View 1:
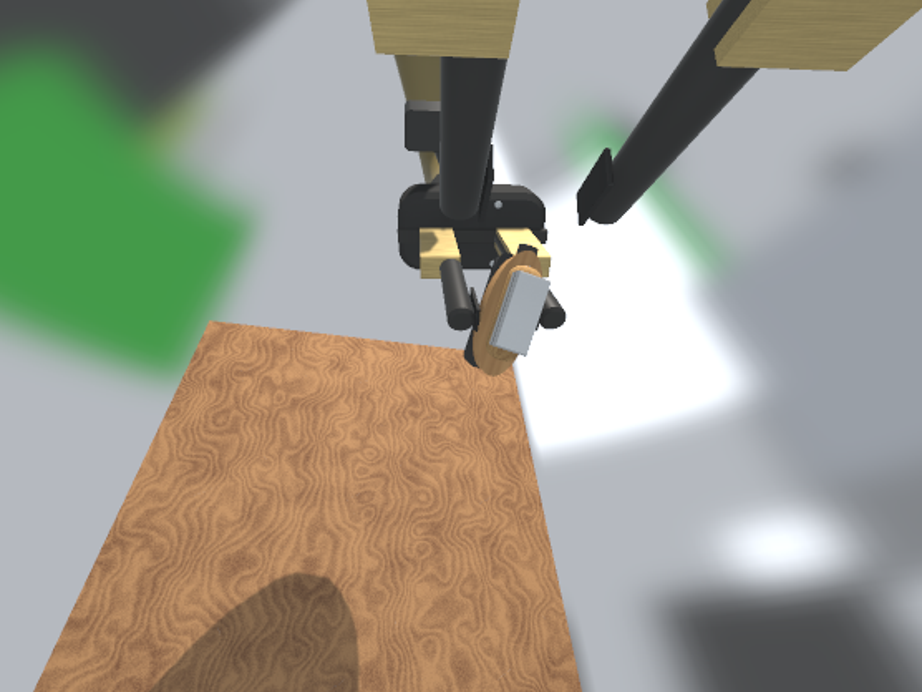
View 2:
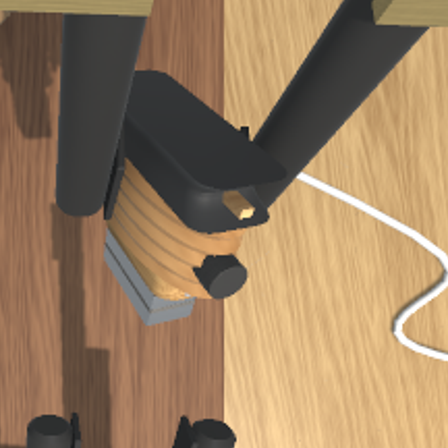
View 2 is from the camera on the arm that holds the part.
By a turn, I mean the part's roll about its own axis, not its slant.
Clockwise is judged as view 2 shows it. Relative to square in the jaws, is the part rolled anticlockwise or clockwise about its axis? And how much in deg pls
19 degrees anticlockwise
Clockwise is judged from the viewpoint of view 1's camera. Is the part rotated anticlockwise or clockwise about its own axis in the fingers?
Clockwise
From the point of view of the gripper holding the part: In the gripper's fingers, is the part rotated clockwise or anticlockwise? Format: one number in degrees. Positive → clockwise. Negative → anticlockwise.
-19
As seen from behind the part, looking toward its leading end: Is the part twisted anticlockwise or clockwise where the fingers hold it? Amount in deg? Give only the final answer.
19 degrees anticlockwise
